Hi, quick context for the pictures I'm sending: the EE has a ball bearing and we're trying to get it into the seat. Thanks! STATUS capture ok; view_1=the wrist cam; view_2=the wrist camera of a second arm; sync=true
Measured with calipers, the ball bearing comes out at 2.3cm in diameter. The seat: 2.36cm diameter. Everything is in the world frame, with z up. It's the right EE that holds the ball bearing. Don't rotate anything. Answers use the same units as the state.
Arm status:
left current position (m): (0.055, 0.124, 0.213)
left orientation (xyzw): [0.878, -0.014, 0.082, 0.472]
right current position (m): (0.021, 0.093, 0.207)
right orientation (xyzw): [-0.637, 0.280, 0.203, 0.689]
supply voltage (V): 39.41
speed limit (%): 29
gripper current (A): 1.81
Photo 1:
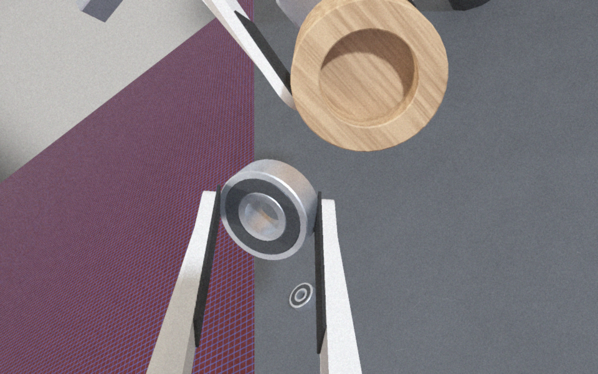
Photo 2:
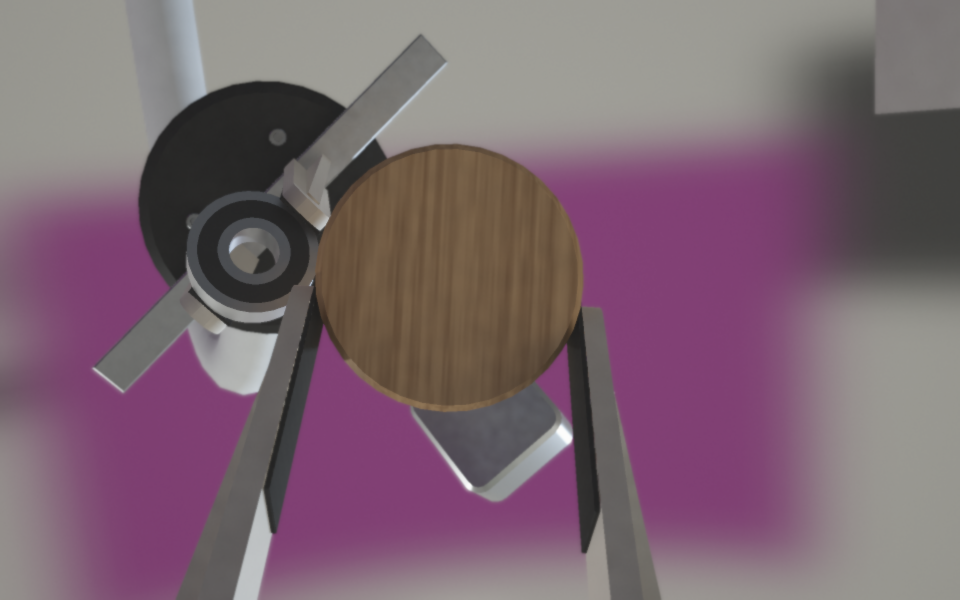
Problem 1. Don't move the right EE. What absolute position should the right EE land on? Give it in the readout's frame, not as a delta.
(0.021, 0.093, 0.207)

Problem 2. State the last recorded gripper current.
1.81 A
